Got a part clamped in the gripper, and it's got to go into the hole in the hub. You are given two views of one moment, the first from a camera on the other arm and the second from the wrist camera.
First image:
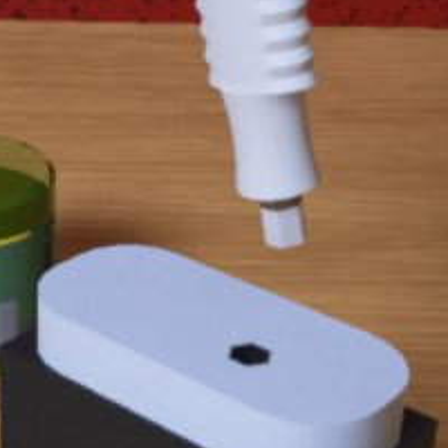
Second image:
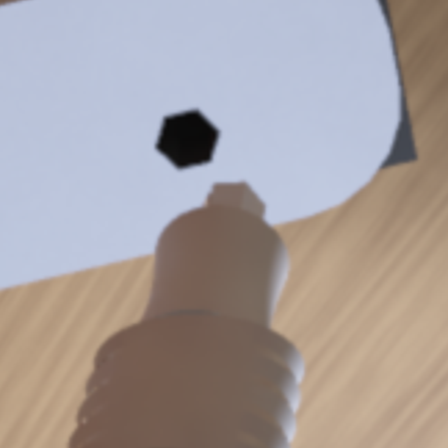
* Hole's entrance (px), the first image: (249, 354)
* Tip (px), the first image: (287, 239)
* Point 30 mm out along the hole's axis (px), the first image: (267, 156)
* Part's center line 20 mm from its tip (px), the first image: (265, 95)
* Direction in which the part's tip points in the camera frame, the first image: [0.19, 0.87, 0.46]
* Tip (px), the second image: (233, 205)
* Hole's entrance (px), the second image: (187, 139)
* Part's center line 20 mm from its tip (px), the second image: (201, 349)
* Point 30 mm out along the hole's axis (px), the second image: (191, 274)
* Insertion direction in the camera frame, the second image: [0.01, -0.49, 0.87]
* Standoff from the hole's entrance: 19.3 mm
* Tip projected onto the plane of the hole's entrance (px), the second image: (226, 126)
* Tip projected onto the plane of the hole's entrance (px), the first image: (274, 364)

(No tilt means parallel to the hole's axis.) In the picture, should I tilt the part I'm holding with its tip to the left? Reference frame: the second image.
Yes

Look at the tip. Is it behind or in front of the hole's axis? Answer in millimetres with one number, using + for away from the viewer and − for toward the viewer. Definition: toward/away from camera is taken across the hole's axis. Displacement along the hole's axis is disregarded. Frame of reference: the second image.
-1.1

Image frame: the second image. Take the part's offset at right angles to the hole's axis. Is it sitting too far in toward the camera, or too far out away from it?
Too far in toward the camera

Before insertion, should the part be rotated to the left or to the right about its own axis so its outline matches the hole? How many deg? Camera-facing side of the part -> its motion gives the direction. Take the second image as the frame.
6° left

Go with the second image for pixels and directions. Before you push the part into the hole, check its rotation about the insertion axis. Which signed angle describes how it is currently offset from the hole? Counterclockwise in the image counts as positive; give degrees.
-6°

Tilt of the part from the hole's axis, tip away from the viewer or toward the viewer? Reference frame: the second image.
Toward
